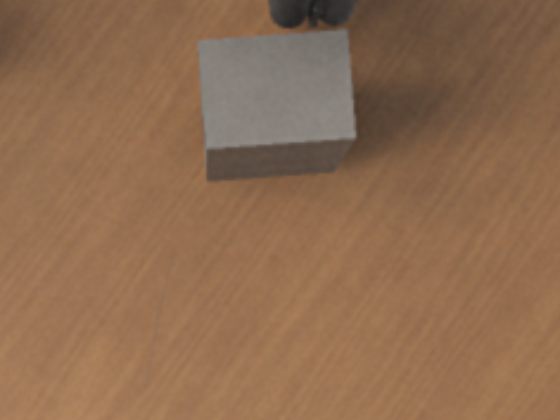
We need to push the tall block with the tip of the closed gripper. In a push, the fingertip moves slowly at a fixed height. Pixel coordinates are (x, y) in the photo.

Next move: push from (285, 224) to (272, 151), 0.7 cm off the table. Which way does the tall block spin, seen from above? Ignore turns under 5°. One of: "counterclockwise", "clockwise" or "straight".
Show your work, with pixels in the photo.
In the photo, it goes mostly up.
The center of mass is at (271, 111). Projected to the push's height, it's at (267, 127).
The push's line passes through the center of mass.
Pushing up, through the center of mass, slides it with almost no turn.
Answer: straight
